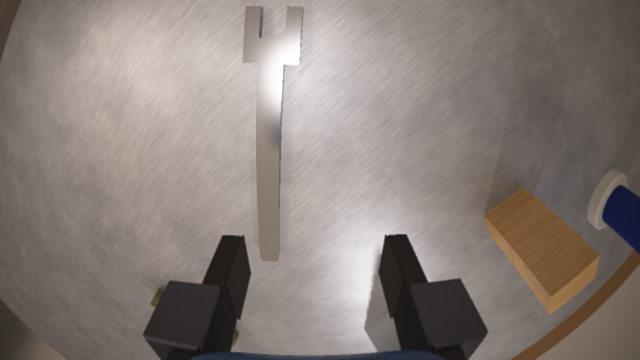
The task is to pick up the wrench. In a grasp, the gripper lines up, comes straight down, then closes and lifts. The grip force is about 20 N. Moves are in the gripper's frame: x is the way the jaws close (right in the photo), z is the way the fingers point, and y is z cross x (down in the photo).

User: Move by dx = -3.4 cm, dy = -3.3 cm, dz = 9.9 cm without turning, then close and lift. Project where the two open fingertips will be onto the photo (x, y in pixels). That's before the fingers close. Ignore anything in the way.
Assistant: (228, 132) and (311, 130)

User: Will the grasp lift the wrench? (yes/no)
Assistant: yes
